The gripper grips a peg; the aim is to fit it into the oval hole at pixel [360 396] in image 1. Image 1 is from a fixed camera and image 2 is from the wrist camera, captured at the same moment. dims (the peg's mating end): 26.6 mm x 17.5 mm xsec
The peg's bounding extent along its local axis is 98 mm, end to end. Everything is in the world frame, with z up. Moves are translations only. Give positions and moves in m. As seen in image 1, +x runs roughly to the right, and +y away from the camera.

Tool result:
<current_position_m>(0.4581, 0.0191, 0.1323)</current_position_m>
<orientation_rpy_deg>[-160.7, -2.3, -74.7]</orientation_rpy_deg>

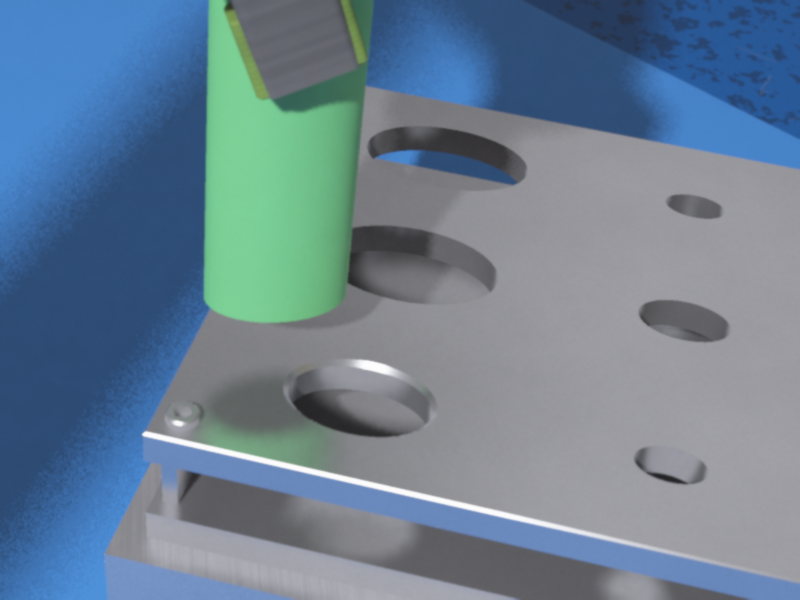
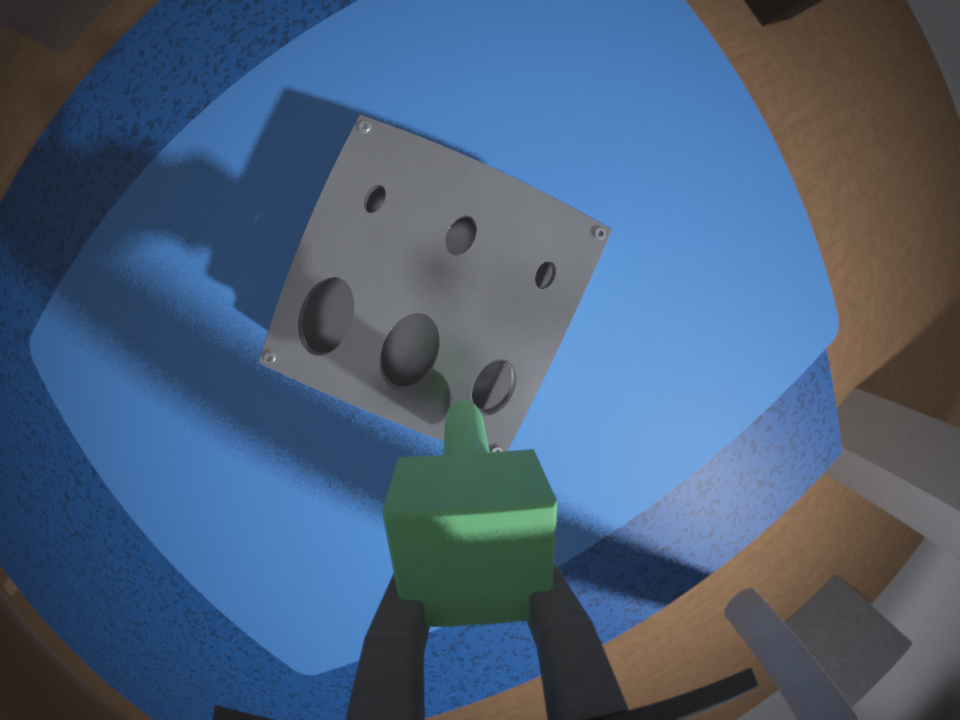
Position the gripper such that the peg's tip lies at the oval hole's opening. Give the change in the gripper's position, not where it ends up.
(0.0171, -0.0112, -0.0141)
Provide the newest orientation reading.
[-160.7, -2.3, -74.7]
